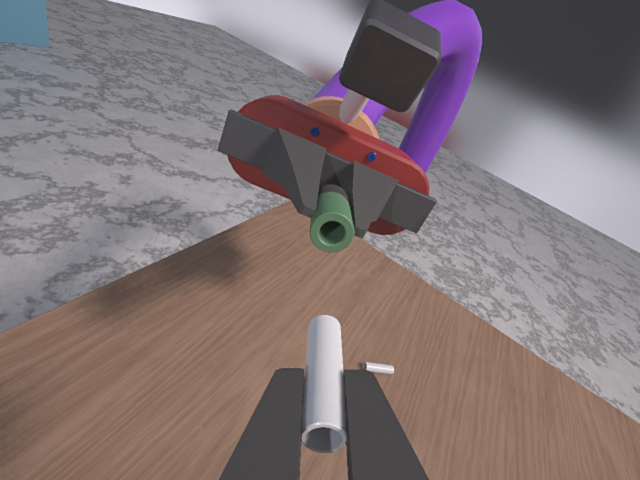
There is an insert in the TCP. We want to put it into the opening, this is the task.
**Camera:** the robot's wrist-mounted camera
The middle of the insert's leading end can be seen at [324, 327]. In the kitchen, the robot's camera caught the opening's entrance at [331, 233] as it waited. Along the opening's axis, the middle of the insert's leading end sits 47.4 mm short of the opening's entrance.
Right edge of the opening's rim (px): [344, 233]
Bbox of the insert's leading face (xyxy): [308, 314, 340, 340]
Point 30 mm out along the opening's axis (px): [334, 279]
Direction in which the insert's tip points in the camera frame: [0.04, -0.42, 0.91]
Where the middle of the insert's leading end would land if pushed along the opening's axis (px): [323, 238]
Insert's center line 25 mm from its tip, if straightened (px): [325, 430]
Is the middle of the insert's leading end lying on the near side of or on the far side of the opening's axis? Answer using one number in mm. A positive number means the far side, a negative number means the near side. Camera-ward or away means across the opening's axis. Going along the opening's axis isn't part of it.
+2.0
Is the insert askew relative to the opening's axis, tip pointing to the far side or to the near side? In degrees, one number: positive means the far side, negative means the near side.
+2
